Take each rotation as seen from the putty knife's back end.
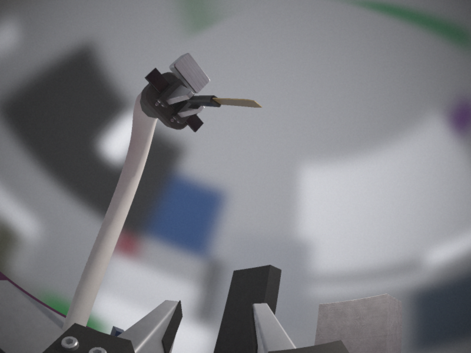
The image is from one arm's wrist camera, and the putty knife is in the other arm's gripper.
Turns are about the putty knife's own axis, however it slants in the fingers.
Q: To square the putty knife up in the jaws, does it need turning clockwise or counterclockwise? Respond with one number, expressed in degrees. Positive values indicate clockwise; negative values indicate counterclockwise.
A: -18
